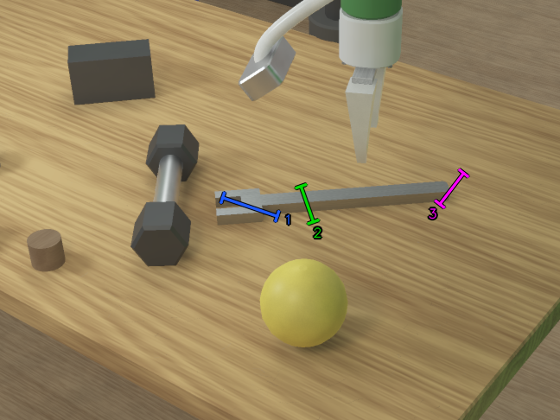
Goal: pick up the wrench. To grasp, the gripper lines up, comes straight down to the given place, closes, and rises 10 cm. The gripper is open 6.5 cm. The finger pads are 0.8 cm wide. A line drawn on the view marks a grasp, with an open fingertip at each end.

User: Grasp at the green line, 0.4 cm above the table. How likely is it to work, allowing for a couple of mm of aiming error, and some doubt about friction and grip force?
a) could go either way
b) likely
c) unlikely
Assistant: b
